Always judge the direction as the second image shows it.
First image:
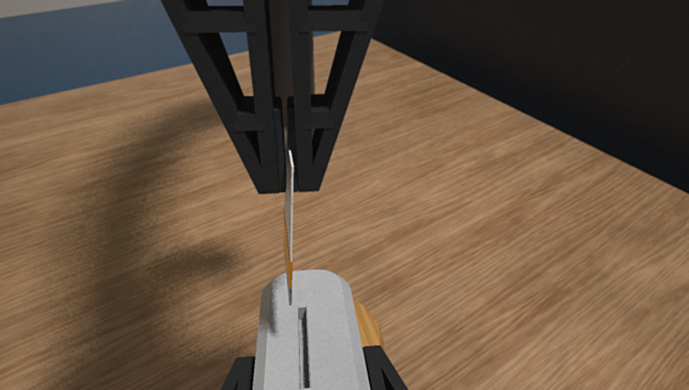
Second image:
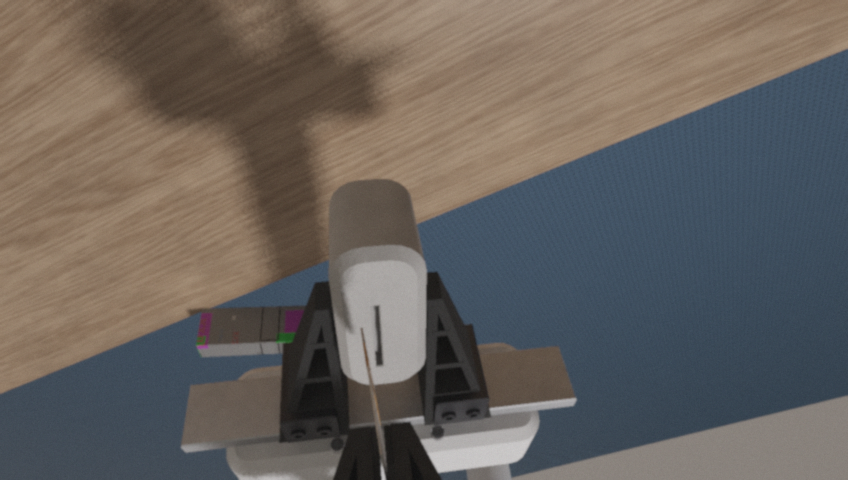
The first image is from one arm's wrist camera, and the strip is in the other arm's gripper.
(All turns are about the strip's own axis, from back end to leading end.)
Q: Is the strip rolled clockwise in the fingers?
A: No
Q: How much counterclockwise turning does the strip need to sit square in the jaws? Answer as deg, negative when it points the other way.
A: -3.7
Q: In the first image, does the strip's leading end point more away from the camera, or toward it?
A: Away
